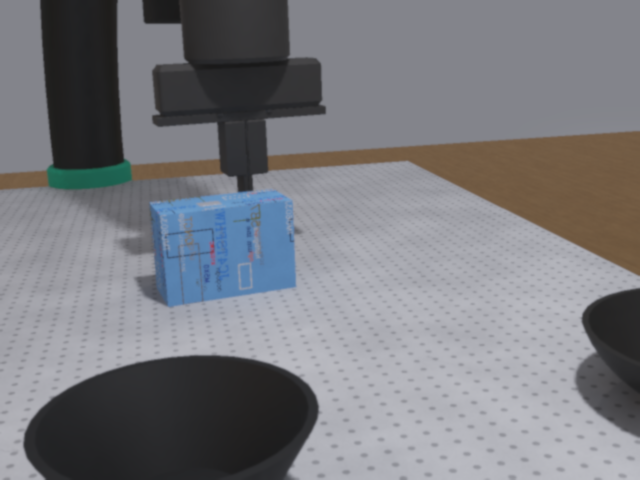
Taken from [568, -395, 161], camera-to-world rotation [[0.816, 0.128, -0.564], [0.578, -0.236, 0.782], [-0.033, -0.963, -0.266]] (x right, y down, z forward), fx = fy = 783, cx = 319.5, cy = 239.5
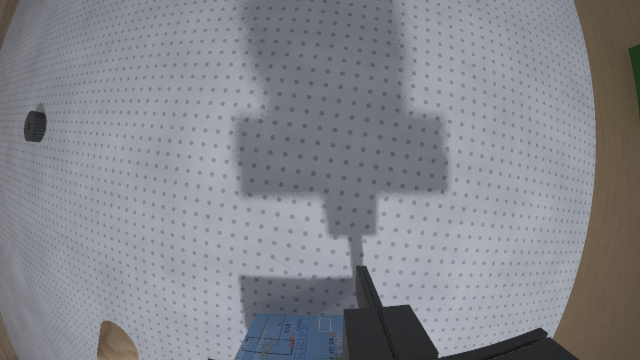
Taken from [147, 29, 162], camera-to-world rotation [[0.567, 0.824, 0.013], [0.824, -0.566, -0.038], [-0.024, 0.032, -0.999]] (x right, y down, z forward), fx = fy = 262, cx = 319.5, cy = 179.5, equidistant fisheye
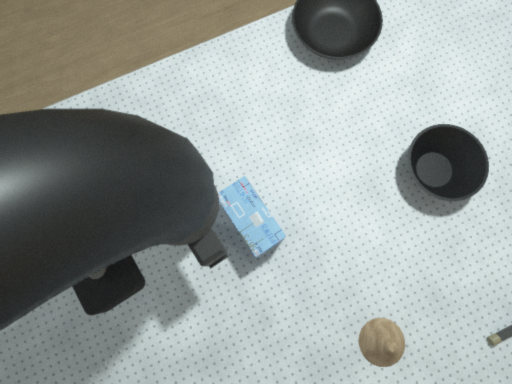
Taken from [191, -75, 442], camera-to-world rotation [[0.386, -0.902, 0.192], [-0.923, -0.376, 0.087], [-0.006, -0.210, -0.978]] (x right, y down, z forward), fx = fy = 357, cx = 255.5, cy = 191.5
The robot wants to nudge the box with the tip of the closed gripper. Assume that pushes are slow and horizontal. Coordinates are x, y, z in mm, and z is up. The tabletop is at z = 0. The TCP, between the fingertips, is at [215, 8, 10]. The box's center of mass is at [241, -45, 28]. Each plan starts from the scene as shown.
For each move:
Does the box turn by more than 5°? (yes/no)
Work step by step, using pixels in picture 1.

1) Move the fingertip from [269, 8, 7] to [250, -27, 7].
Center of mass: [223, 245]
Path: [310, 261] to [254, 272]
The line of the push goes through the center of mass.
That leaves almost no lever to turn it.
Answer: no

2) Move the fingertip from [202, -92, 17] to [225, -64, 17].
Center of mass: [223, 245]
Path: [126, 273] to [185, 266]
The line of the push goes through the center of mass.
That leaves almost no lever to turn it.
Answer: no

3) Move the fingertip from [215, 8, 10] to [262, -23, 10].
Center of mass: [223, 245]
Path: [248, 247] to [273, 268]
Looking along the push, its line passes 30 mm left of the center of mass.
Pushing on the left turns it clockwise.
Answer: yes

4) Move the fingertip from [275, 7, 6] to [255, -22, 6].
Center of mass: [223, 245]
Path: [316, 264] to [265, 272]
Looking along the push, its line passes 1 mm right of the center of mass.
That leaves almost no lever to turn it.
Answer: no

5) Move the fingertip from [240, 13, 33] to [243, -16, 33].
Center of mass: [223, 245]
Path: [279, 217] to [255, 227]
Looking along the push, its line passes 5 mm left of the center of mass.
Pushing on the left turns it clockwise.
Answer: yes

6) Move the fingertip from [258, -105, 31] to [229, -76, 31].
Center of mass: [223, 245]
Path: [173, 270] to [174, 250]
Looking along the push, its line passes 30 mm left of the center of mass.
Pushing on the left turns it clockwise.
Answer: yes
